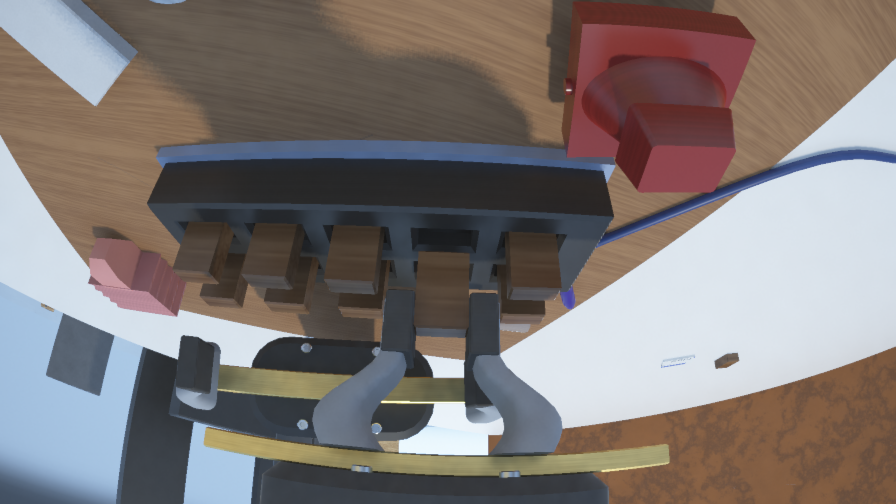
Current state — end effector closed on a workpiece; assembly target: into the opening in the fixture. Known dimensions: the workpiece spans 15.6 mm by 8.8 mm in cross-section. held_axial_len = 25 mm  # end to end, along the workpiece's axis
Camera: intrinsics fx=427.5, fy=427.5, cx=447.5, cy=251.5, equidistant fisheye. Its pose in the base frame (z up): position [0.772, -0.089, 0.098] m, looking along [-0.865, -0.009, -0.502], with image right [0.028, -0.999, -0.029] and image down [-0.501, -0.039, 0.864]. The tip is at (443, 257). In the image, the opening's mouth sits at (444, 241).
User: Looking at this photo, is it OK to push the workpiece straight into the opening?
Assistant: Yes. It's lined up and straight, so slide it straight in.

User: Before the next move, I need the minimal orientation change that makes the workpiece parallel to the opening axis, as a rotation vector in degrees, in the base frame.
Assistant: [0, 0, 0]

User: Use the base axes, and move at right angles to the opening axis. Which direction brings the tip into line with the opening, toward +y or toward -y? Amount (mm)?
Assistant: 0.0 mm

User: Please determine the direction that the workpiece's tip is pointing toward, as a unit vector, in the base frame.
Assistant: [0.00, 0.00, -1.00]
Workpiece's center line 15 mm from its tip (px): (442, 300)
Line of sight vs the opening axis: 58°
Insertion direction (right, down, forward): [0.03, -0.86, 0.50]
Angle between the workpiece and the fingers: 0°
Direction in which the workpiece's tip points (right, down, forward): [0.03, -0.86, 0.50]
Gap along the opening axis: 6.1 mm
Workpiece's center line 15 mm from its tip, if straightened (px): (442, 300)
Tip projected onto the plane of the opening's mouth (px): (444, 241)
